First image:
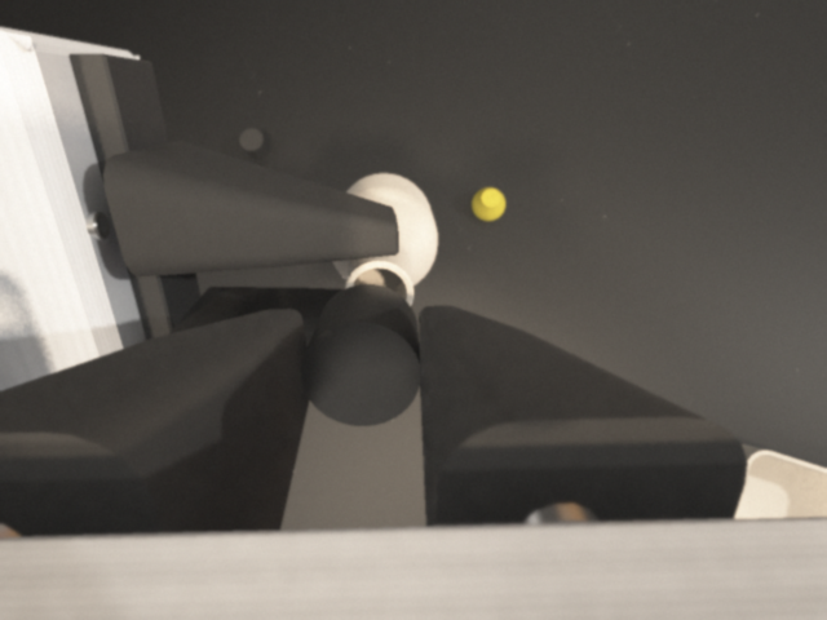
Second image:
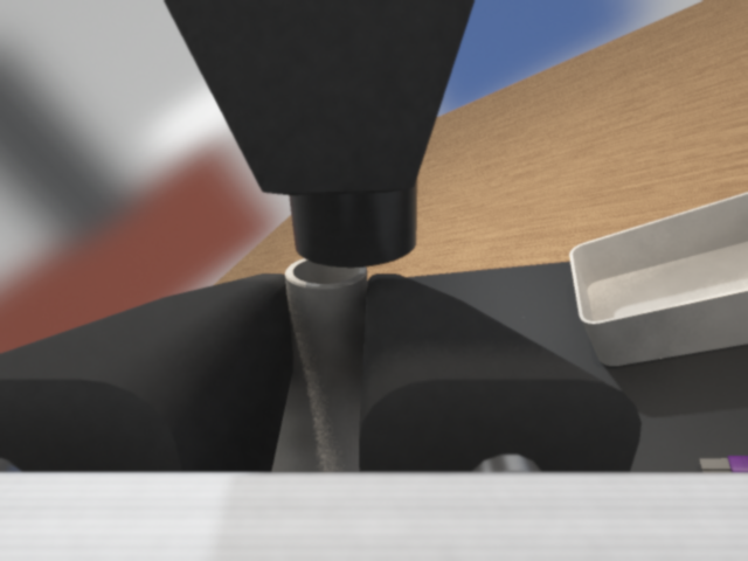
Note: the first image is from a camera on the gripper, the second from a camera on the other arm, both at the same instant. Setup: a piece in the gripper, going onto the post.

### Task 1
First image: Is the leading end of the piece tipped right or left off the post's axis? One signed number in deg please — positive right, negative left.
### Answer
1.3

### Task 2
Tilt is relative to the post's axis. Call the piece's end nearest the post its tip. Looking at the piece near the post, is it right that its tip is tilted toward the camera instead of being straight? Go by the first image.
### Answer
No

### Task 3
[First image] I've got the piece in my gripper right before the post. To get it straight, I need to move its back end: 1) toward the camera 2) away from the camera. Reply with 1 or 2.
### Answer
2

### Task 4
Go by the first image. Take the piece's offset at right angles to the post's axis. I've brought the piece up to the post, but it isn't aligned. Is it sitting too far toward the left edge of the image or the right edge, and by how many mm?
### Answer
The left edge, 1.4 mm

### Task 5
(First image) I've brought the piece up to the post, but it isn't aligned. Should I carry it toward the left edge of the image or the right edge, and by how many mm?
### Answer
The right edge, 1.4 mm

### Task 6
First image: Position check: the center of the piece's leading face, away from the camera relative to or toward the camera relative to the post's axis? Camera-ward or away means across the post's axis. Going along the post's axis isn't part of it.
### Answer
away

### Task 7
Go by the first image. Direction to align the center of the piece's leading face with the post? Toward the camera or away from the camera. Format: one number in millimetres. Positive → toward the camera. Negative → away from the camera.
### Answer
5.6
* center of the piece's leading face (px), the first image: [368, 329]
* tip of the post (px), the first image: [379, 294]
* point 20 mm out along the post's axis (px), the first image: [375, 339]
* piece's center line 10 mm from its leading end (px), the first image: [364, 353]
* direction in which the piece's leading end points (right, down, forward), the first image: [-0.02, -0.38, 0.92]
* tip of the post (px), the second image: [326, 269]
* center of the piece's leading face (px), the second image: [356, 243]
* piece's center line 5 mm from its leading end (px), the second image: [354, 214]
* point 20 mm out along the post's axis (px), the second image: [320, 151]
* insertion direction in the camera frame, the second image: [0.00, 0.90, 0.43]
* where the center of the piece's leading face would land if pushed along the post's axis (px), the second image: [356, 274]
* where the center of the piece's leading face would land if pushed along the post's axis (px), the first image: [370, 318]
